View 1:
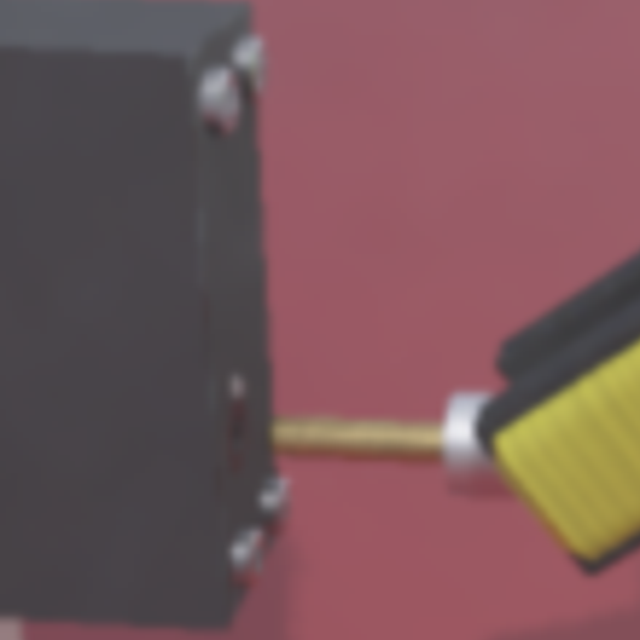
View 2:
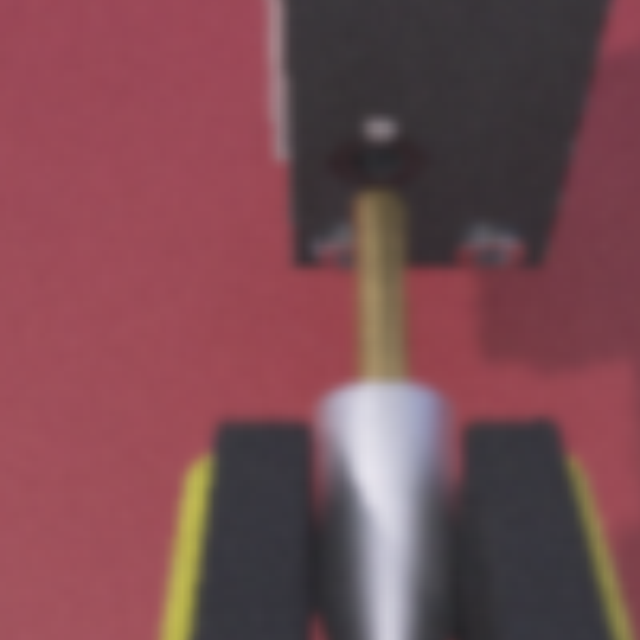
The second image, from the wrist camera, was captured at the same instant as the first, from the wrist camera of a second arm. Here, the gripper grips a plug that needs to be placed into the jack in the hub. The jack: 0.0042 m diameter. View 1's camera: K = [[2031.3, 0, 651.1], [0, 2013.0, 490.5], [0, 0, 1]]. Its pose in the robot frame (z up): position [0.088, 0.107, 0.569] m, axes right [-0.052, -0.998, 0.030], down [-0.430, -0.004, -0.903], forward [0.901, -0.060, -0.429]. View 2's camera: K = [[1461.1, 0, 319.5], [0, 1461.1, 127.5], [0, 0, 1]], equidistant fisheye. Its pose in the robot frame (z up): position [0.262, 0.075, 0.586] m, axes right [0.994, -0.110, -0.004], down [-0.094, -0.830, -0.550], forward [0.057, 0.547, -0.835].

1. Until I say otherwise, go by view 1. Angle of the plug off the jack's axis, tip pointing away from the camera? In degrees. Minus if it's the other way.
0
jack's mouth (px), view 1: (237, 434)
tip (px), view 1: (271, 435)
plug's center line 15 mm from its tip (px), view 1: (422, 443)
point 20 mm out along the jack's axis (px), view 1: (438, 444)
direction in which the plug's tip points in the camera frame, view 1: [-1.00, -0.05, 0.04]
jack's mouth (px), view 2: (377, 161)
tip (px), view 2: (379, 198)
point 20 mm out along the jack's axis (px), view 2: (382, 394)
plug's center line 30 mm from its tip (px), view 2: (386, 570)
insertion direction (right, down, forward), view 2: [0.00, -0.83, 0.55]
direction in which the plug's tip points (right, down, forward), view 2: [0.00, -0.83, 0.55]
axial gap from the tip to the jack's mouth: 3.4 mm
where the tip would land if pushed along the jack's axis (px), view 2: (378, 161)
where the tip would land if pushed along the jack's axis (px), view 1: (237, 434)
